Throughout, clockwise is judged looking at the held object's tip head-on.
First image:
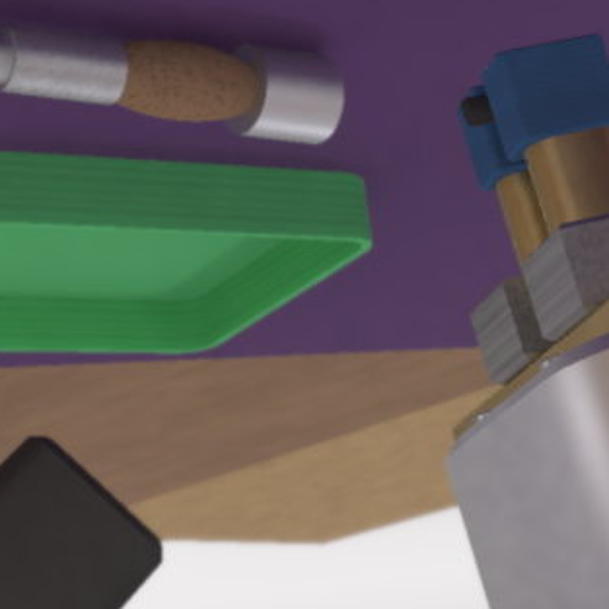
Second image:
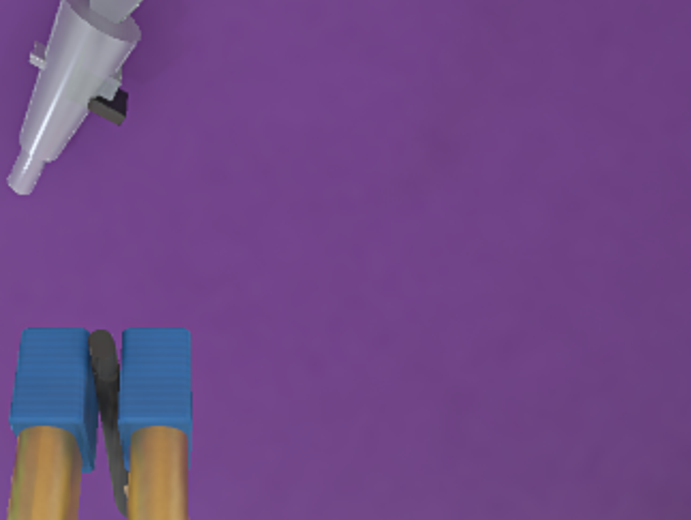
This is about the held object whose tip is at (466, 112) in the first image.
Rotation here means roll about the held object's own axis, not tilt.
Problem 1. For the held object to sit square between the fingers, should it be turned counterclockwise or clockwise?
clockwise

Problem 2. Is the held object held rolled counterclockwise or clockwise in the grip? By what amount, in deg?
counterclockwise, 20.0°
